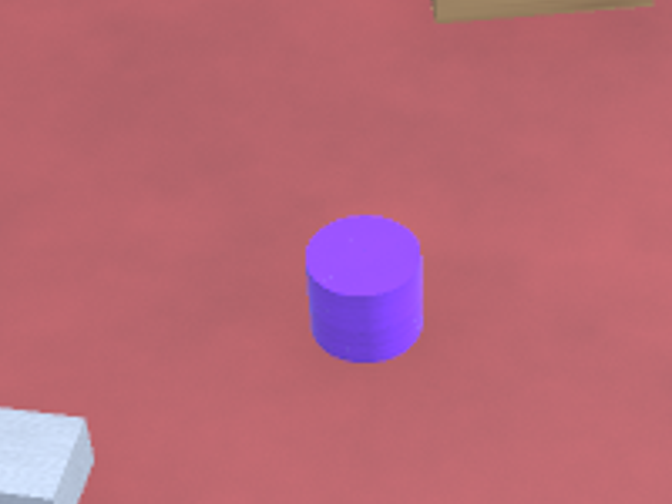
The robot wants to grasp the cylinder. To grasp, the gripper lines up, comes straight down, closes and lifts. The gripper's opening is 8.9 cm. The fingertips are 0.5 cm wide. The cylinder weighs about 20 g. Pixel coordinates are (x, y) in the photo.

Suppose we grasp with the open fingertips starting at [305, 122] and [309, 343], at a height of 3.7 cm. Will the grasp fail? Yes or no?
Yes
